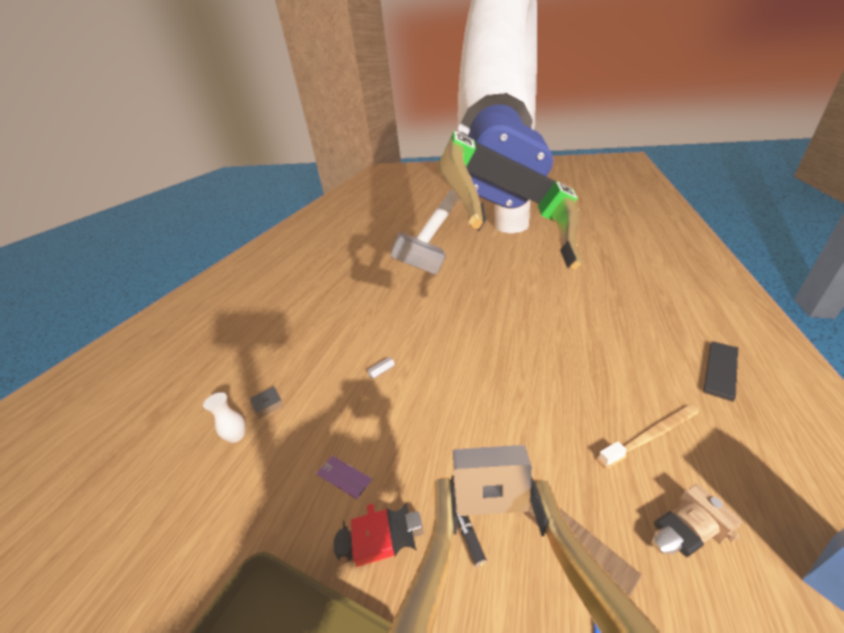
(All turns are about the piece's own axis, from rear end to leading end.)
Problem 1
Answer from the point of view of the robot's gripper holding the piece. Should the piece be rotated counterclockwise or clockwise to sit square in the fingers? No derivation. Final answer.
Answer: clockwise
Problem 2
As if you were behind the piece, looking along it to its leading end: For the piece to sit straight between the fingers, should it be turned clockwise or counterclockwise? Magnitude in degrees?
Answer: 6.0° clockwise
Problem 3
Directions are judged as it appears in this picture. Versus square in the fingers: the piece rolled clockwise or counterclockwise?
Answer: counterclockwise
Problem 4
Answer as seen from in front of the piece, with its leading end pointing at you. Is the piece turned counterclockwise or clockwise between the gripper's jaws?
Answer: clockwise
